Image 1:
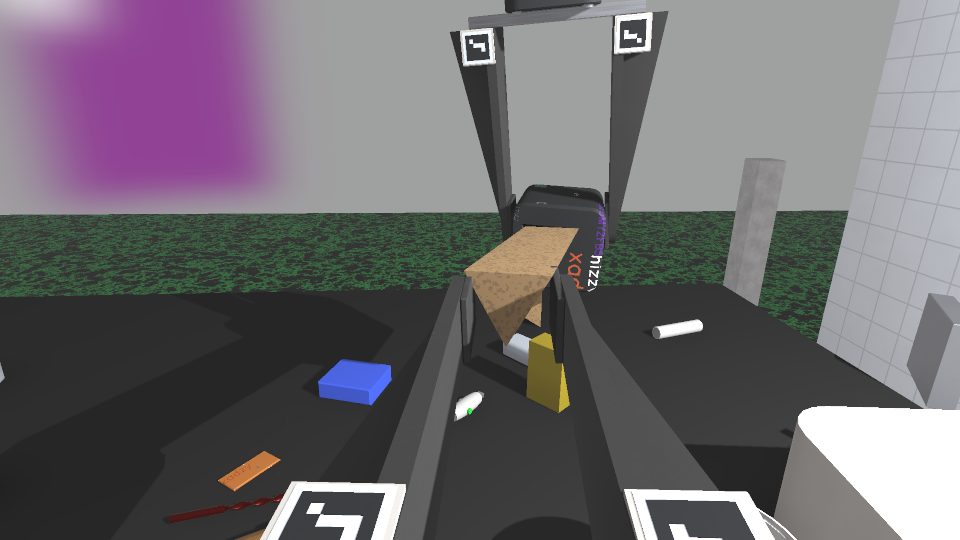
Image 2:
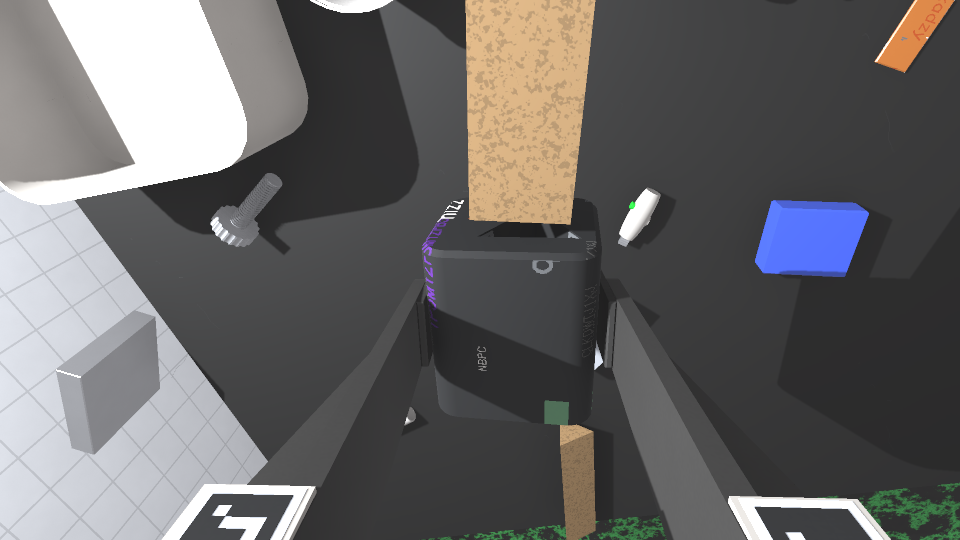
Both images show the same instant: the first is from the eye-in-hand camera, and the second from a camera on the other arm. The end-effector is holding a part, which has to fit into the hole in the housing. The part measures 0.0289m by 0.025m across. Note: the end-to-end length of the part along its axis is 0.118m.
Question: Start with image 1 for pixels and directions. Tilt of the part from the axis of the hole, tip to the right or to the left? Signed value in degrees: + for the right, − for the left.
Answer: 5
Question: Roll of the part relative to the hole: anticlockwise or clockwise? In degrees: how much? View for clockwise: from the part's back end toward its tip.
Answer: 4° anticlockwise
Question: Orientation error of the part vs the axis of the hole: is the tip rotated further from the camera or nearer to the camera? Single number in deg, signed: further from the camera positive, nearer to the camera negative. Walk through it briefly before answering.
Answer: If it were straight, the part would be seen about 17° from end-on
It's seen about 11° from end-on
Its back end leans 17 - 11 = 6° nearer to the camera, so its tip points further from the camera
Final answer: 6
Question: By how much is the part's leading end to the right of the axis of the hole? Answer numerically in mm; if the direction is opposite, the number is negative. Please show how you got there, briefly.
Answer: Tip at x=551, y=242, hole at x=546, y=241
Gap along the axis ≈ 6.1 mm
Pushed straight in, it lands at x=552, y=239
Its miss has a component of 5.0 px to the right
Scale that way ≈ 1.81 px/mm
Offset = 5.0 / 1.81 = 2.8 mm
Final answer: 2.8
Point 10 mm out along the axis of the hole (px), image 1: x=544, y=246
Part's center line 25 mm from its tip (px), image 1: x=545, y=250
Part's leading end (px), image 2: x=520, y=208
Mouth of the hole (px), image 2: x=530, y=226
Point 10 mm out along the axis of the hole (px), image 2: x=530, y=194
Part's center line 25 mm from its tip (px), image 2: x=524, y=126
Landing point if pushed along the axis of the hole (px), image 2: x=520, y=227
